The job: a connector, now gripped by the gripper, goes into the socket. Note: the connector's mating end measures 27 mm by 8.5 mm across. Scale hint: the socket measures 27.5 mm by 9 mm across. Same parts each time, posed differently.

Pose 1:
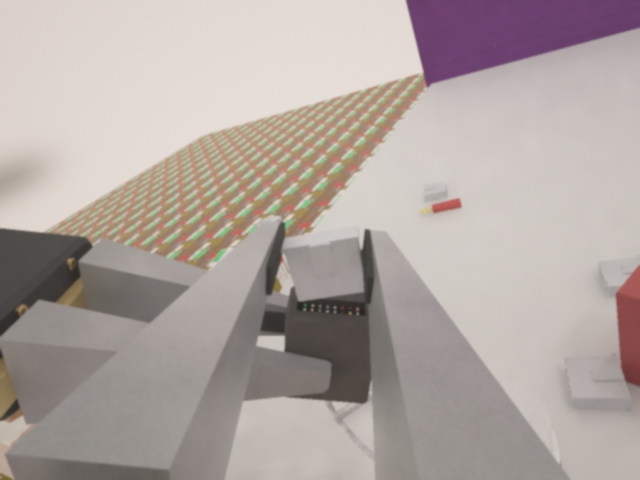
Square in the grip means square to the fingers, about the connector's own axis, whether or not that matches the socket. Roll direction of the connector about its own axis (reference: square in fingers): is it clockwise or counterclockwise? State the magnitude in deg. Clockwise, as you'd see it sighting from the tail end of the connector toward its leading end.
0°
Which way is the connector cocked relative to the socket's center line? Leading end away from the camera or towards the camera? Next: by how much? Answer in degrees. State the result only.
1° towards

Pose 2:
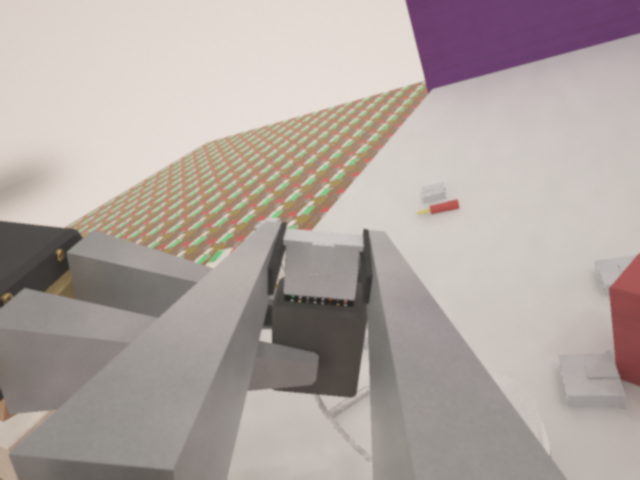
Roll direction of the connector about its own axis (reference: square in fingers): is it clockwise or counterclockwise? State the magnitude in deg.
0°
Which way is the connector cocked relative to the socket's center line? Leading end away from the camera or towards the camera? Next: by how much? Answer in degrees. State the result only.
0°

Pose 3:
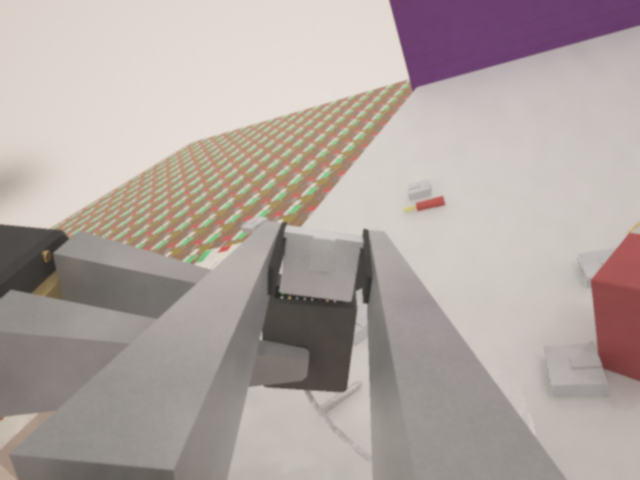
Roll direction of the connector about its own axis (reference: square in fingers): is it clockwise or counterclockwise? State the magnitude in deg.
2° counterclockwise
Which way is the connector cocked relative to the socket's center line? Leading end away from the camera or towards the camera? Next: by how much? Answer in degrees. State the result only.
11° towards

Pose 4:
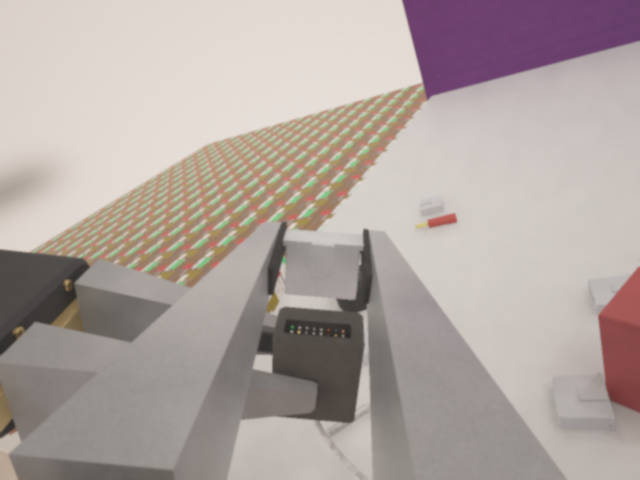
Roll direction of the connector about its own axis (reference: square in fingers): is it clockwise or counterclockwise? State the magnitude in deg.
0°
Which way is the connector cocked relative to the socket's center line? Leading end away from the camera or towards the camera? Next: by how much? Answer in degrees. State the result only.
0°

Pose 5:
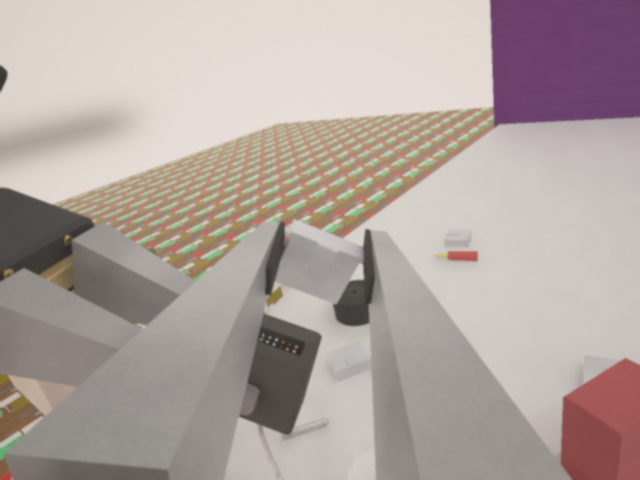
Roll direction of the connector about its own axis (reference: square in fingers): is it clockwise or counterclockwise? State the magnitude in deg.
1° clockwise
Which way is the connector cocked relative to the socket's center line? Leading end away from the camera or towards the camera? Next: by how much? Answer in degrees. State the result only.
2° away

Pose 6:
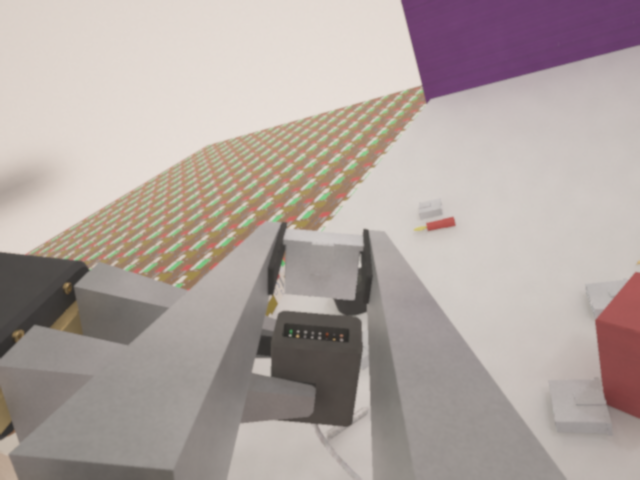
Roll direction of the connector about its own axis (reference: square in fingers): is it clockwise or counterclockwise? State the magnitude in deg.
0°
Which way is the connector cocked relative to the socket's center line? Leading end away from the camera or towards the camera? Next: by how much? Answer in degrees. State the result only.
0°

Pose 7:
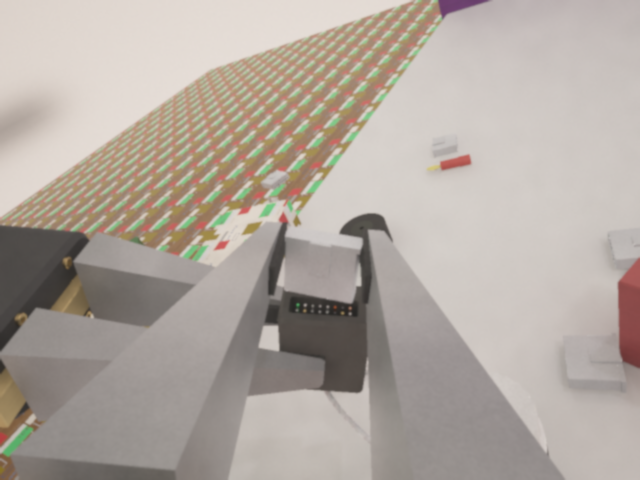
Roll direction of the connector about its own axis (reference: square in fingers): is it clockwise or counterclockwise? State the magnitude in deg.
11° clockwise
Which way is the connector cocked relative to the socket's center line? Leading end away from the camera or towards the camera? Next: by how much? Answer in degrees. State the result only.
9° towards
